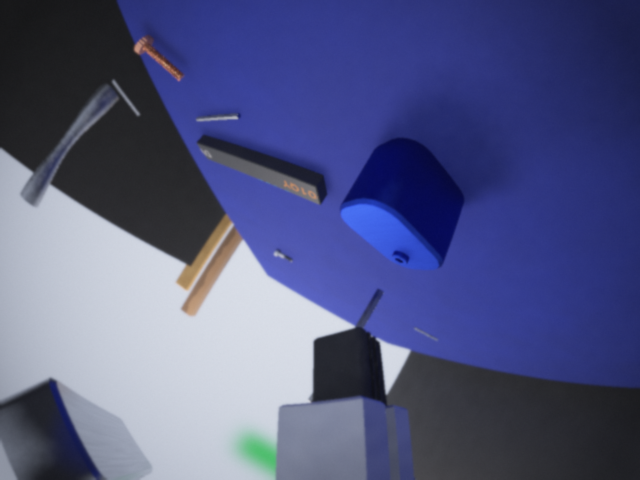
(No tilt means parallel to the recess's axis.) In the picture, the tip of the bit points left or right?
right

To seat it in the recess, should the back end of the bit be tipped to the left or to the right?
right

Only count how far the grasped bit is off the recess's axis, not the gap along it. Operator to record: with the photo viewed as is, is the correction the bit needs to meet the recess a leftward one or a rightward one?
Rightward

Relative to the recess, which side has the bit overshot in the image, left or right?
Left

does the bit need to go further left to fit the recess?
no

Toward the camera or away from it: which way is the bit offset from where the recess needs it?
Toward

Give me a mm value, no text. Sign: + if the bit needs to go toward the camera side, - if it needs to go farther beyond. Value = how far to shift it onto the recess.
-2.0

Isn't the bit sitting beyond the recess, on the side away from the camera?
No
